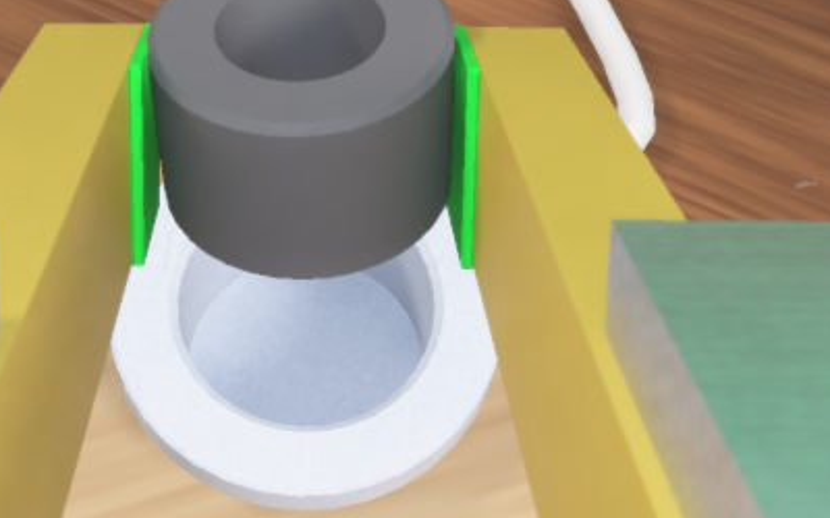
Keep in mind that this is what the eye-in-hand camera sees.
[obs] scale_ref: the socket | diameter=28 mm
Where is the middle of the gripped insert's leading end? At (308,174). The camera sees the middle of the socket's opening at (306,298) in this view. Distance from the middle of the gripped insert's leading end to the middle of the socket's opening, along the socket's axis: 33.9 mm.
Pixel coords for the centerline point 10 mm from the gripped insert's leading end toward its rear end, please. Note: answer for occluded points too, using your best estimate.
(303,89)
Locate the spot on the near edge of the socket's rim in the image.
(304,423)
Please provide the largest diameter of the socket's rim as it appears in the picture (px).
257
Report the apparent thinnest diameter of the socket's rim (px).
237
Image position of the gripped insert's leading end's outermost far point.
(311,82)
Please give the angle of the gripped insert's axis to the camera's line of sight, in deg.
47
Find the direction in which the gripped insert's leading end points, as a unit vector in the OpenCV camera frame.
[0.03, 0.77, 0.64]
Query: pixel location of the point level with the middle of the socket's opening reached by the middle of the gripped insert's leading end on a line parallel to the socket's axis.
(306,318)
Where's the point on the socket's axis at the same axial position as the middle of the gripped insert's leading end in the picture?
(308,151)
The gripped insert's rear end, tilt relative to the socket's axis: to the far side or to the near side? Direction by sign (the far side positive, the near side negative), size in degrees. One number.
+19
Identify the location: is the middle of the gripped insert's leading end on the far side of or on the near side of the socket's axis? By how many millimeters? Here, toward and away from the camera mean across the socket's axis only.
2.3 mm to the near side
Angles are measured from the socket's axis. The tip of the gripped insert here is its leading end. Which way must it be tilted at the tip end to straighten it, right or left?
left
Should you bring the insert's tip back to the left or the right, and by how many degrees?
The left, 3°
